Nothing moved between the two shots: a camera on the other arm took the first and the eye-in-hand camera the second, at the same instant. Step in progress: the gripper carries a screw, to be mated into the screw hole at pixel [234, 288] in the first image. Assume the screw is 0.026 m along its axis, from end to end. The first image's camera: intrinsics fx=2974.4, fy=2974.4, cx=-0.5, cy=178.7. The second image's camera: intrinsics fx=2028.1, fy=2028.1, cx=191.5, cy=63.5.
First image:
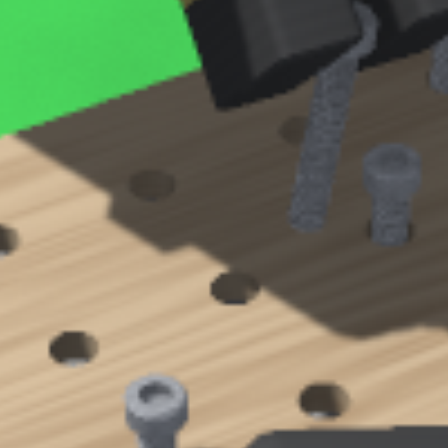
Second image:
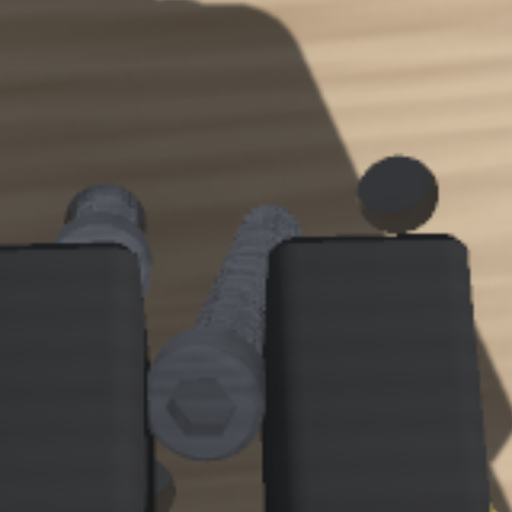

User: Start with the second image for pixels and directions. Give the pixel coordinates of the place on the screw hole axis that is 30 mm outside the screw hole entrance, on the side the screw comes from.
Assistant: (458, 375)

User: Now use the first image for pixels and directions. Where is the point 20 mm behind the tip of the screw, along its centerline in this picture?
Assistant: (337, 67)

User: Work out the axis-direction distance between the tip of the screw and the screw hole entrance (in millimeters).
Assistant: 6 mm

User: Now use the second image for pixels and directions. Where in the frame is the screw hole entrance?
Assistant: (397, 195)

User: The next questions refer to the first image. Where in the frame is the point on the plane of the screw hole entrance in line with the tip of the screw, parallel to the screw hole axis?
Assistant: (305, 263)

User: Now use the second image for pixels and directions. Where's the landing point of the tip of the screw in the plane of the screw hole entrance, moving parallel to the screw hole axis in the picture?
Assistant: (267, 204)

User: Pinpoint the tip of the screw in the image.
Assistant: (271, 234)

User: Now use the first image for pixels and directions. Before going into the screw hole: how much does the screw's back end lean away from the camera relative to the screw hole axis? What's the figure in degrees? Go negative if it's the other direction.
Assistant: +4

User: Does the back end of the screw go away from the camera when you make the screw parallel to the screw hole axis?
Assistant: no

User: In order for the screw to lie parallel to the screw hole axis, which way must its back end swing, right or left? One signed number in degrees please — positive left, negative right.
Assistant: +9

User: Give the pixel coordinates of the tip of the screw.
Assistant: (305, 221)

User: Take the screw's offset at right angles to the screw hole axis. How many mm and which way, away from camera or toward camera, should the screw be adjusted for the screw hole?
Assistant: 4 mm toward the camera.

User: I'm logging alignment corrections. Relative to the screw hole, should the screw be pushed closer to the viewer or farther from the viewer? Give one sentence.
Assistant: It should be pushed closer to the viewer.

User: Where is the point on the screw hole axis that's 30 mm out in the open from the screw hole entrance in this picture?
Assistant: (232, 68)

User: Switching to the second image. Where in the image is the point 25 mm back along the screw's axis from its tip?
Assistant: (205, 396)

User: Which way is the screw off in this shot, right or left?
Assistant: It's off to the left.

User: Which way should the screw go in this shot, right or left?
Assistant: It should go right.
